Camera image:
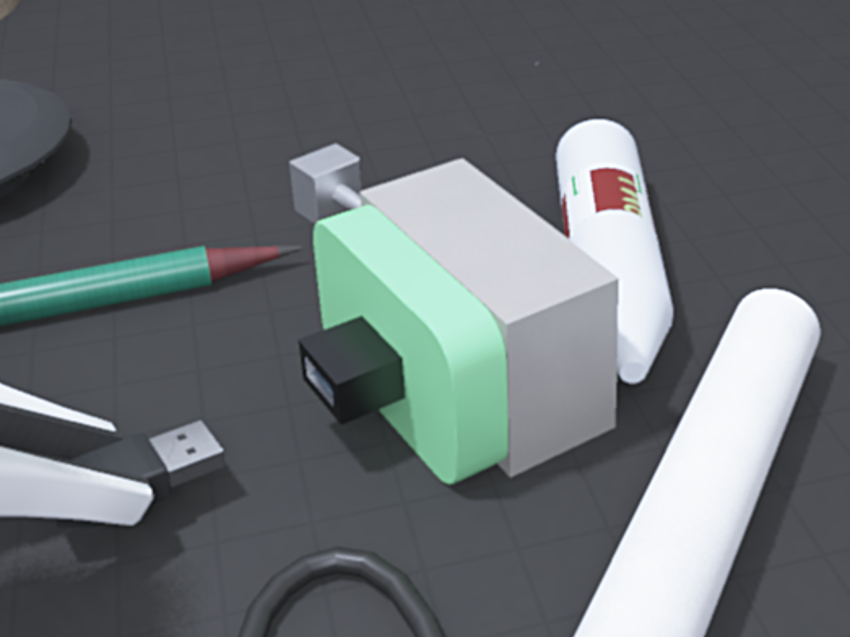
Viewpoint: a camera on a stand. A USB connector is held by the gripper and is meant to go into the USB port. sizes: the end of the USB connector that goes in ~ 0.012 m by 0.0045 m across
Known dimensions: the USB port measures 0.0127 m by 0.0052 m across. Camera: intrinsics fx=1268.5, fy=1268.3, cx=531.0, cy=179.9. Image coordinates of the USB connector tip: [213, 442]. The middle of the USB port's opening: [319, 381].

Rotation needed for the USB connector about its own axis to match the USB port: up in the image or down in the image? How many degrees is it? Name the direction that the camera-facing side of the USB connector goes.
1° down
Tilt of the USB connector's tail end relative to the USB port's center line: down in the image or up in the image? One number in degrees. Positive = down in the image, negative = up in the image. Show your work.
Tip at [213, 442]
10 mm back along its center line: [167, 460]
If it were straight, that would be at [167, 461]
The difference has a component of 1.3 px up in the image
At about 4.86 px/mm, that's 1.3 / 4.86 = 0.3 mm
Its tail end leans asin(0.3 / 10) = 2° that way, so its tip points down in the image
Answer: -2
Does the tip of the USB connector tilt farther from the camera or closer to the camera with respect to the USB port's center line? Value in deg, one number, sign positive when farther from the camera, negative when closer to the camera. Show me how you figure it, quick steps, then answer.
If it were straight, the USB connector would be seen about 78° from end-on
It's seen about 76° from end-on
Its tail end leans 78 - 76 = 2° closer to the camera, so its tip points farther from the camera
Answer: 2
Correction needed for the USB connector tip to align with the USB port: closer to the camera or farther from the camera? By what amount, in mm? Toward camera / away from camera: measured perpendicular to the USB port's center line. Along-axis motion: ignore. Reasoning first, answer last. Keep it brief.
Tip at [213, 442], USB port at [319, 381]
Gap along the axis ≈ 23.2 mm
Pushed straight in, it lands at [313, 402]
Its miss has a component of 12.4 px farther from the camera
Scale that way ≈ 1.36 px/mm
Offset = 12.4 / 1.36 = 9.1 mm
Answer: 9.1 mm closer
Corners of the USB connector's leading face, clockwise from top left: [201, 419], [223, 450], [225, 467], [203, 436]
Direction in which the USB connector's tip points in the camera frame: [0.82, -0.25, 0.51]
